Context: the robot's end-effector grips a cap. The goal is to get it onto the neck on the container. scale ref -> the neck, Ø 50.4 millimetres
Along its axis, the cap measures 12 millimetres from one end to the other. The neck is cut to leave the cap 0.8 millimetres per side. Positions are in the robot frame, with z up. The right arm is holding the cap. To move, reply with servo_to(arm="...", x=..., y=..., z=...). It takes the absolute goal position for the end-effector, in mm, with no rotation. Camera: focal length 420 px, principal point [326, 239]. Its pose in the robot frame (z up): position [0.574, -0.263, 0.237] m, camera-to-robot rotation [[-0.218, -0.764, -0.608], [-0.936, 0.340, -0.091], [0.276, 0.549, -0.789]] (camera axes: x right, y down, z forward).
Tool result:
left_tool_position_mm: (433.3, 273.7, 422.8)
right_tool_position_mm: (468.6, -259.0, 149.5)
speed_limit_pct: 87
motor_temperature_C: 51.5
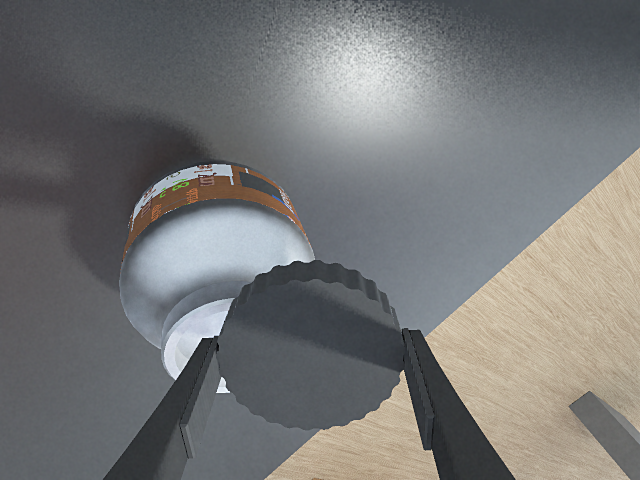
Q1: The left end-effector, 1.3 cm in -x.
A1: servo_to(arm="left", x=420.3, y=273.7, z=422.8)

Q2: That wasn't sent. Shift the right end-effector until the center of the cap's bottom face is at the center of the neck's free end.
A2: servo_to(arm="right", x=455.1, y=-229.2, z=130.1)
